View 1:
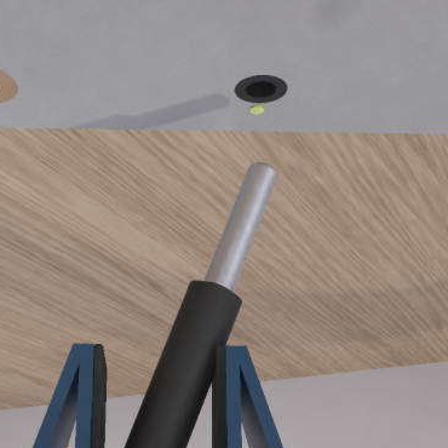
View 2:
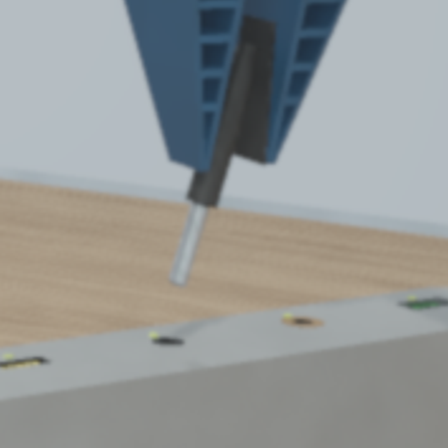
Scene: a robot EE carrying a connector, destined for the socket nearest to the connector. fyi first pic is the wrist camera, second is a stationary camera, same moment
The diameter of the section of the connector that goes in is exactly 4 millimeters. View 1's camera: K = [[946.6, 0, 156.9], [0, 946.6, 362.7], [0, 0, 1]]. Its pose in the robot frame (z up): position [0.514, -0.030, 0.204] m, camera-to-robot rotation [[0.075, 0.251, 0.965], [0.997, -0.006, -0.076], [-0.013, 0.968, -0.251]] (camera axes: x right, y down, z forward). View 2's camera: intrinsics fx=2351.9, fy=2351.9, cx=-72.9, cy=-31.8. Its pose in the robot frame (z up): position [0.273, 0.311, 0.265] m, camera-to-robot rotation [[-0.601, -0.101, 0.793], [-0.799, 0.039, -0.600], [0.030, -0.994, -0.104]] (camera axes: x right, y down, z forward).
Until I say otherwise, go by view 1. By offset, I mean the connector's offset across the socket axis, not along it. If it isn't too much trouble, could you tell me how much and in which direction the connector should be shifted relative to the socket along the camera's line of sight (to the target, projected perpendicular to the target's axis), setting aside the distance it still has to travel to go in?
2.2 mm away from the camera
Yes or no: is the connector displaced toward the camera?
Yes
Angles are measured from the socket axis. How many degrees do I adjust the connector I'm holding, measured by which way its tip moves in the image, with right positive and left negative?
-20.7°
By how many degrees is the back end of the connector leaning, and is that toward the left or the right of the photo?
20.7°, toward the left.
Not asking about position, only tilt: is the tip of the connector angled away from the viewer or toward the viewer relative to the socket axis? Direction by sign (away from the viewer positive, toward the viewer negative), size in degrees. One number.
0.0
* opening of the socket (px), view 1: (260, 89)
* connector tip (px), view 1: (264, 167)
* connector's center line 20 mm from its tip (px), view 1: (210, 307)
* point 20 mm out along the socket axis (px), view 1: (263, 227)
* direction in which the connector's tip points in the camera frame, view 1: [0.36, -0.91, 0.19]
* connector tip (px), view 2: (176, 285)
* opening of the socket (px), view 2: (168, 341)
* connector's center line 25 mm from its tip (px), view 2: (210, 172)
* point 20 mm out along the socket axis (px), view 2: (171, 248)
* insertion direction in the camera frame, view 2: [-0.03, 0.99, 0.10]
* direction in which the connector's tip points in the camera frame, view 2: [-0.30, 0.94, -0.13]
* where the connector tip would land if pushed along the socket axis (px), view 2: (174, 344)
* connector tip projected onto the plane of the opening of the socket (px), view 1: (263, 80)
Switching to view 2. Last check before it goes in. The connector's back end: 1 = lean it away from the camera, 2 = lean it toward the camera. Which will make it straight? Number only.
2
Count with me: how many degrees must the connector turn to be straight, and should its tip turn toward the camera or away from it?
15.1 degrees, away from the camera.
